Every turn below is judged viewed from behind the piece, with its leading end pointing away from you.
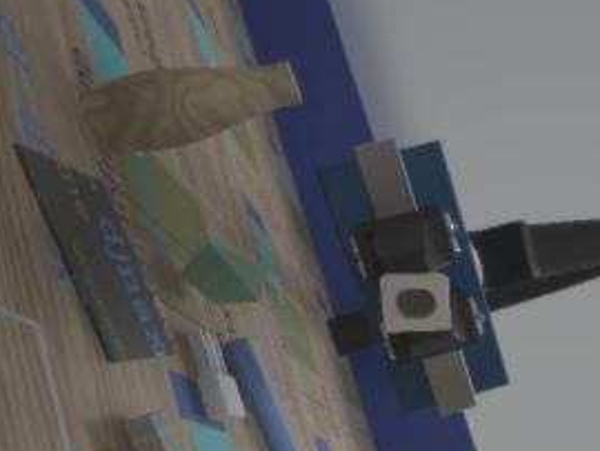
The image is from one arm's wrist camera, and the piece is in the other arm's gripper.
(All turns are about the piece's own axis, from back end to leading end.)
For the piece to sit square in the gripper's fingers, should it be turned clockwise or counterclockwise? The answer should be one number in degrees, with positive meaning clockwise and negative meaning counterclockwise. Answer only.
14

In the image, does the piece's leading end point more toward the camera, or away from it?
toward

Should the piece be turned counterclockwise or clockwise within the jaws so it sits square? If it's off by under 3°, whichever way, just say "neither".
clockwise
